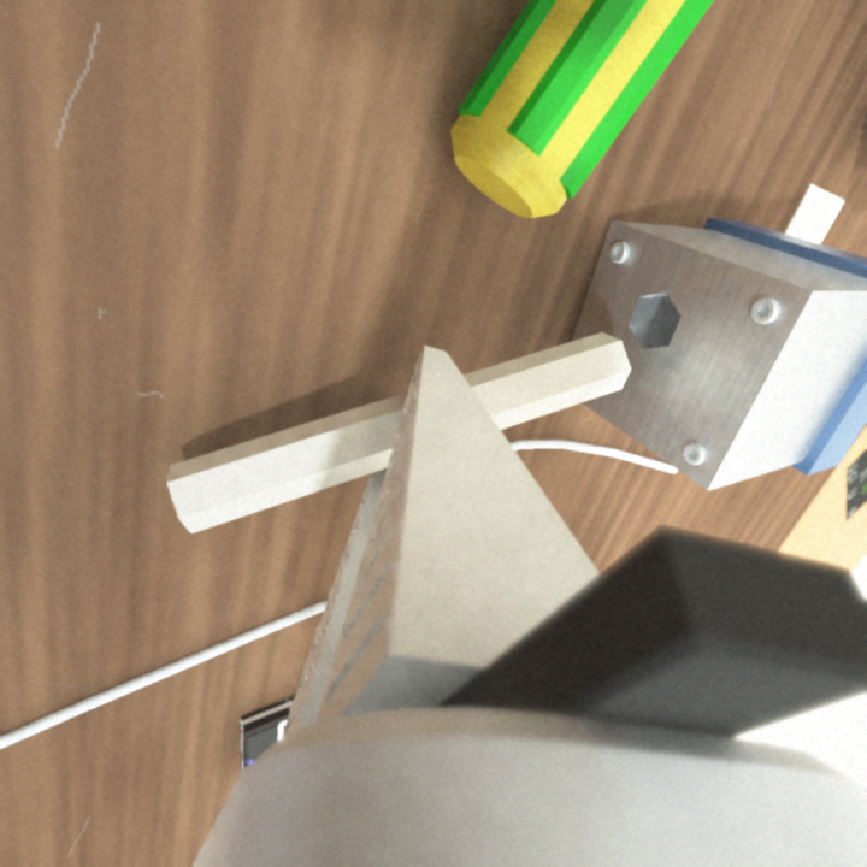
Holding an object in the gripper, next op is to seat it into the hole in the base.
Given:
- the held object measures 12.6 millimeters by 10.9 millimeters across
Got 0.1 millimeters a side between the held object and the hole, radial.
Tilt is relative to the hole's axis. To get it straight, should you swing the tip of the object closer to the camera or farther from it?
farther
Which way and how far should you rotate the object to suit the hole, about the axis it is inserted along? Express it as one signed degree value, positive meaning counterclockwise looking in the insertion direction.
+20°
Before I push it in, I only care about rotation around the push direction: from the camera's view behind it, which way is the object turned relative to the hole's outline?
Clockwise
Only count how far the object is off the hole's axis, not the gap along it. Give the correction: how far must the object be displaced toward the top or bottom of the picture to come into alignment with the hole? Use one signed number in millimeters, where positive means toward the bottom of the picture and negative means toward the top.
-8 mm
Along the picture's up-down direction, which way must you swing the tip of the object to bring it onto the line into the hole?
Downward
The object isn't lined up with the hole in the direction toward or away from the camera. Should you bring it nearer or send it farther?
Nearer
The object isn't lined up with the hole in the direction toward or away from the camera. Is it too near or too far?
Too far
